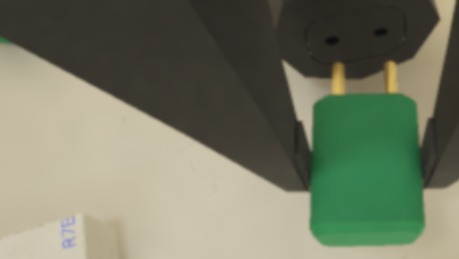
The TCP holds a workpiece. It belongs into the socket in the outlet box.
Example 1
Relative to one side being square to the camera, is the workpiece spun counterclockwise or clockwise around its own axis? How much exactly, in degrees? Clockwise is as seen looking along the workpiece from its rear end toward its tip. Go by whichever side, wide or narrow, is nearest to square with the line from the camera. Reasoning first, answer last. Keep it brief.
Across its tip, its midline runs from x=332, y=65 to x=395, y=63
Square to the camera, that would run from x=332, y=65 to x=395, y=63
So it's rolled about 0°
Final answer: 0°
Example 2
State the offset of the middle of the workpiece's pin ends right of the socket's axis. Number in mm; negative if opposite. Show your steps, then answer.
Tip at x=363, y=64, socket at x=356, y=37
Gap along the axis ≈ 13.6 mm
Pushed straight in, it lands at x=357, y=34
Its miss has a component of 1.4 px right
Scale that way ≈ 2.61 px/mm
Offset = 1.4 / 2.61 = 0.5 mm
Final answer: +0.5
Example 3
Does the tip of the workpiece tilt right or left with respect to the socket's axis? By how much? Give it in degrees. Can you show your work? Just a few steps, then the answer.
Tip at x=363, y=64
50 mm back along its center line: x=366, y=193
If it were straight, that would be at x=391, y=190
The difference has a component of 24.7 px left
At about 3.04 px/mm, that's 24.7 / 3.04 = 8.1 mm
Its rear end leans asin(8.1 / 50) = 9° that way, so its tip points right
Final answer: 9° right
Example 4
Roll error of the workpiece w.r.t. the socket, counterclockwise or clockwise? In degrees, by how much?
2° clockwise
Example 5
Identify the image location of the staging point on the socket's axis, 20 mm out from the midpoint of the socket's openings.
x=366, y=81
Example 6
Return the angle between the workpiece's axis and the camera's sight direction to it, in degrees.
57
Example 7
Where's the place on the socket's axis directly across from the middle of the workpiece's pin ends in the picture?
x=363, y=66
